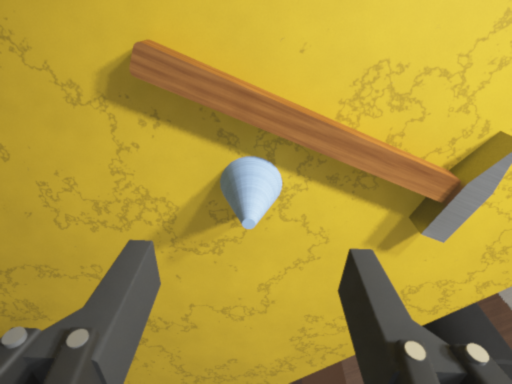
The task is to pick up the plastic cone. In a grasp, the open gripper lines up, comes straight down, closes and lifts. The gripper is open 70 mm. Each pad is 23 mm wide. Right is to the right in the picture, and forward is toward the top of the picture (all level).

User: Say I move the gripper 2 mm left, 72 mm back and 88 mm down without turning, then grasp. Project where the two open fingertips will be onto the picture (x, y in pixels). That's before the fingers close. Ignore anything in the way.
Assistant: (205, 247) and (297, 251)

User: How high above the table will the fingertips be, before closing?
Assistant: 31 mm

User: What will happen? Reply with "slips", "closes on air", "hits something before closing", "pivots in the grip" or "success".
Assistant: closes on air

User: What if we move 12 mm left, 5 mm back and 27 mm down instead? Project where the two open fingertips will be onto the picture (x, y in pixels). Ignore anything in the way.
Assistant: (151, 229) and (301, 235)

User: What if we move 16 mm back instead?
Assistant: (164, 292) and (336, 299)
